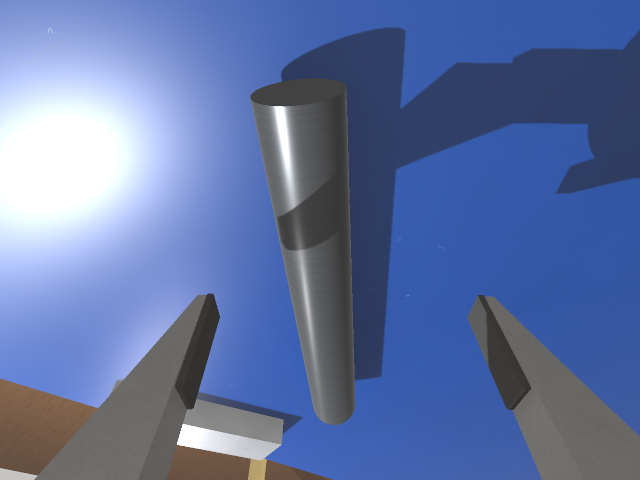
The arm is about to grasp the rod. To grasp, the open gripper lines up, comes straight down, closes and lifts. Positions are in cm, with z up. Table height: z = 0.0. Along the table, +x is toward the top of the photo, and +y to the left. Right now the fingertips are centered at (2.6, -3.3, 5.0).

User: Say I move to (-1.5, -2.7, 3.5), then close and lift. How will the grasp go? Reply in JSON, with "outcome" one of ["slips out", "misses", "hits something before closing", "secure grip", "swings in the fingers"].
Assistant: {"outcome": "misses"}

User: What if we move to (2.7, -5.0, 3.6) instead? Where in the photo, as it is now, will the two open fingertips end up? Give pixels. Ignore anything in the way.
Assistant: (269, 274) and (503, 275)

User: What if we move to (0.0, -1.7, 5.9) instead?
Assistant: (184, 369) and (420, 369)

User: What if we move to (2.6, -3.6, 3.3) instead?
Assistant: (235, 270) and (463, 272)

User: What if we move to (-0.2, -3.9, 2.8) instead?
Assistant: (254, 307) and (450, 308)

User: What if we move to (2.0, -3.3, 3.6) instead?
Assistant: (228, 288) and (454, 289)

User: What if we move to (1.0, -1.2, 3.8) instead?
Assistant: (182, 307) and (400, 308)

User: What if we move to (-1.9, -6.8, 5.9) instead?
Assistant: (318, 392) and (533, 393)

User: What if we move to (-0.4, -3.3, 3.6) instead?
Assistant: (238, 324) and (441, 325)
